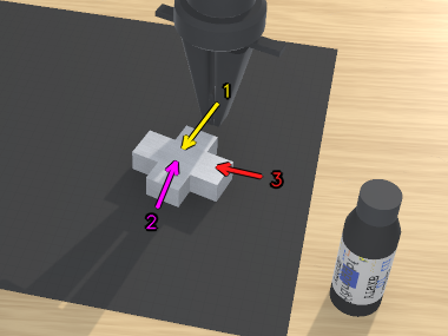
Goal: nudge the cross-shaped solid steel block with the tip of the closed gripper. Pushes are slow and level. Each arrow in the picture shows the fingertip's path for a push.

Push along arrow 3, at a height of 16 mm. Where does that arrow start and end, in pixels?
From [260, 176] to [218, 167]

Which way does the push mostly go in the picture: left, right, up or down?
left

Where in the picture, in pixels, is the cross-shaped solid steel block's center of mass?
[182, 165]

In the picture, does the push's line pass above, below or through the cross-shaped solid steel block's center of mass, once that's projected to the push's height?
Through it

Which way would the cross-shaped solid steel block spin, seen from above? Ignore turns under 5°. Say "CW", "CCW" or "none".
none
